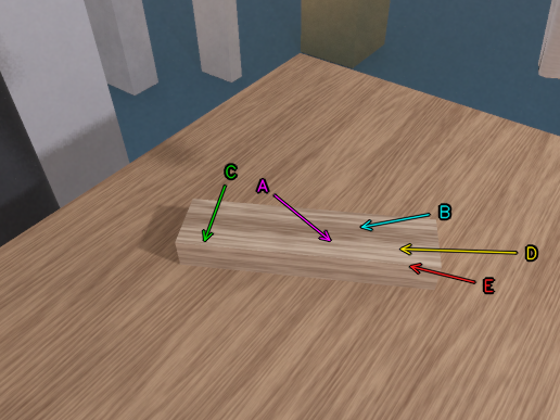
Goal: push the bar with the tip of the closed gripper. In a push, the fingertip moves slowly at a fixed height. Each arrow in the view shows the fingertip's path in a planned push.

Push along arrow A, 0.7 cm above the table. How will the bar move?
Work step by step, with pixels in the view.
The push goes from (274, 195) to (329, 240).
In the view, it goes mostly right.
The center of mass is at (307, 242).
The push's line passes above the center of mass.
Pushing right, above the center of mass, turns it clockwise.
Answer: It slides, and turns clockwise by about 10° (seen from above).
